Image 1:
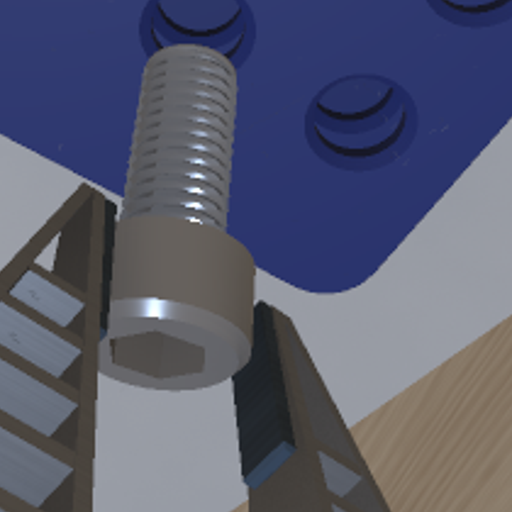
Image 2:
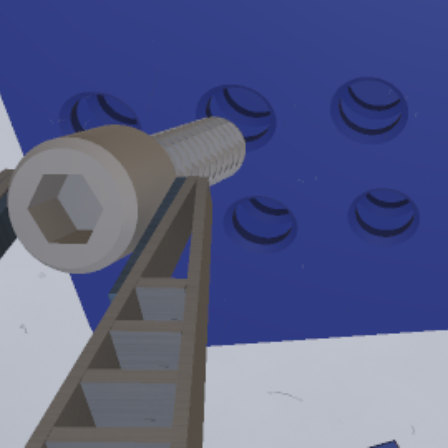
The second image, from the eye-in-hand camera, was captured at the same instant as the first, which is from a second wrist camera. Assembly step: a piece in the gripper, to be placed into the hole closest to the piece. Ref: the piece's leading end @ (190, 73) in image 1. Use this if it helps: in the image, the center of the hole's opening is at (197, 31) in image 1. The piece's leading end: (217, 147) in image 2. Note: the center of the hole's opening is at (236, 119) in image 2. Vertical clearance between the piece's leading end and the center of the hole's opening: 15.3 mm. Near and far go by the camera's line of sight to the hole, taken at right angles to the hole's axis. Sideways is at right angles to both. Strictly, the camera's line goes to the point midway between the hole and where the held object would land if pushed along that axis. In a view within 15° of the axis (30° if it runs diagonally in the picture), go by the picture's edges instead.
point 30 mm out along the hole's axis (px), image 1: (191, 114)
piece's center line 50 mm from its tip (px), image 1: (157, 355)
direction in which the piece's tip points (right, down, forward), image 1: [0.10, -0.73, 0.67]
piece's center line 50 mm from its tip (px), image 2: (65, 208)
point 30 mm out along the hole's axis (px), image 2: (194, 184)
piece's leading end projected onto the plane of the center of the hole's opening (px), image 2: (236, 116)
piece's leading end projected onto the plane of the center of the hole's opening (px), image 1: (193, 34)

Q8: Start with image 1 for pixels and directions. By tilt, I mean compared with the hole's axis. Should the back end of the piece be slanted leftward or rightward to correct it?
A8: It should be slanted rightward.

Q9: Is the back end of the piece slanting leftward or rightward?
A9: It slants leftward.

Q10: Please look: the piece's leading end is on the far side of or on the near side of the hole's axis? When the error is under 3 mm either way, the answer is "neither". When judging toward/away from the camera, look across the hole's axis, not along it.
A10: neither

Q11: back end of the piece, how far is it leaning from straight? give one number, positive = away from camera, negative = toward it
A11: +22°

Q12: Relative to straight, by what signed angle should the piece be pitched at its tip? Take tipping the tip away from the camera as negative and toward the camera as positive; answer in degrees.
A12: -22°

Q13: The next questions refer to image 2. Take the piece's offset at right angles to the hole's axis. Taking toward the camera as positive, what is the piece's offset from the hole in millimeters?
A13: 0.8 mm

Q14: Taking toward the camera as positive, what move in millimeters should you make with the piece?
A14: -0.8 mm
